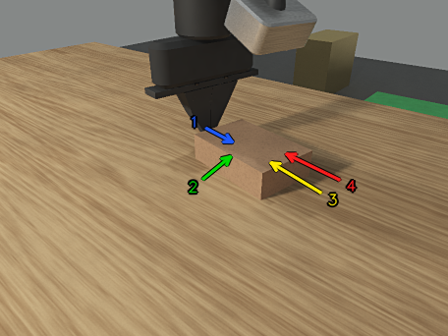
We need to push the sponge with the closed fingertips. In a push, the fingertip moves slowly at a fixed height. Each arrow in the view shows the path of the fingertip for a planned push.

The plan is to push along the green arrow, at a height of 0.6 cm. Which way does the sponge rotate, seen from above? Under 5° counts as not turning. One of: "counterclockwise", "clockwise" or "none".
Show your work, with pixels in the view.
The push goes from (203, 178) to (230, 156).
In the view, it goes mostly right.
The center of mass is at (250, 154). Projected to the push's height, it's at (249, 160).
The push's line passes above the center of mass.
Pushing right, above the center of mass, turns it clockwise.
Answer: clockwise
